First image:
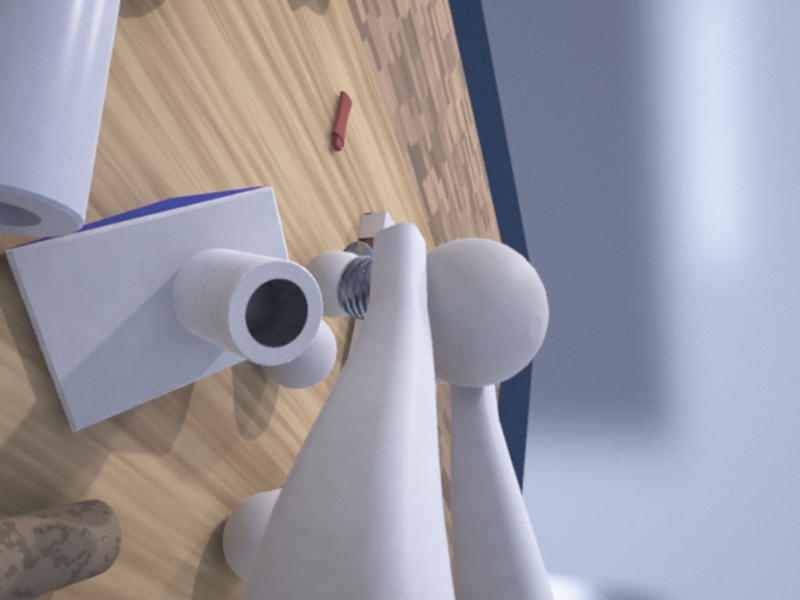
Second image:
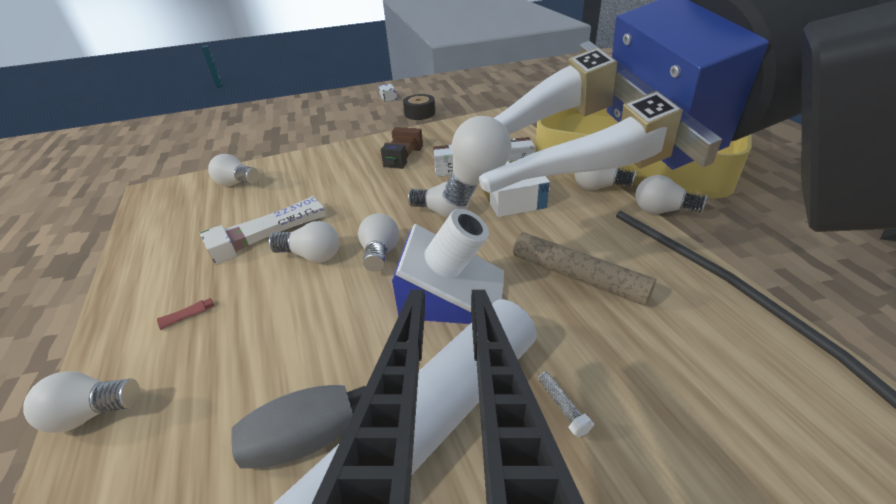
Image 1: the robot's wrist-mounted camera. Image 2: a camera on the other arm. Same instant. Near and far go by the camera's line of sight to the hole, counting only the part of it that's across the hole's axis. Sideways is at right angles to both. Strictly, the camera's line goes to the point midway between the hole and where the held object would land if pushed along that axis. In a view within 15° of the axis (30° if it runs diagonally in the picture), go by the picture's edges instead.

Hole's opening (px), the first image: [277, 313]
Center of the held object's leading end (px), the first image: [359, 286]
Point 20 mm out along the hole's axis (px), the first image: [329, 329]
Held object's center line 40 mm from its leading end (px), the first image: [516, 322]
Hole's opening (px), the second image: [470, 224]
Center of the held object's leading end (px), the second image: [454, 199]
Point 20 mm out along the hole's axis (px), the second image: [490, 197]
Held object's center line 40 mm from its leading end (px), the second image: [491, 128]
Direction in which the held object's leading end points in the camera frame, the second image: [-0.40, 0.72, 0.58]
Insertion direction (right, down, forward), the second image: [-0.47, 0.63, 0.61]
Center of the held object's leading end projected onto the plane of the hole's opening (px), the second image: [444, 213]
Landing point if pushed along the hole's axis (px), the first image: [332, 280]
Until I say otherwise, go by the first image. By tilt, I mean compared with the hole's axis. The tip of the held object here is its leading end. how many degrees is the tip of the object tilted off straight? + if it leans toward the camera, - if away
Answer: +7°
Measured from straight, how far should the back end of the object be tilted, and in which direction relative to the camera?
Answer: 7°, toward the camera
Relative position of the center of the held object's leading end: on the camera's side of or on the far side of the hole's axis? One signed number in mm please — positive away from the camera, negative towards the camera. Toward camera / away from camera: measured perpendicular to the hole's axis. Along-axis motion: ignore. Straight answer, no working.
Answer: 11.5
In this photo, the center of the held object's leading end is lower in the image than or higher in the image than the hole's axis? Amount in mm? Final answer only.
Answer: Higher, 10.0 mm
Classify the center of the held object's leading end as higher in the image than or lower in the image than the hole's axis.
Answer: Higher
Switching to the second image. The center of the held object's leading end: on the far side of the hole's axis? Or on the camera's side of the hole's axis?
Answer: Camera's side
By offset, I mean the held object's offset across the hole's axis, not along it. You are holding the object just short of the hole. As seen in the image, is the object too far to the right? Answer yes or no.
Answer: No
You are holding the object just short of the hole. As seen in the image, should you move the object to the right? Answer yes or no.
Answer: Yes
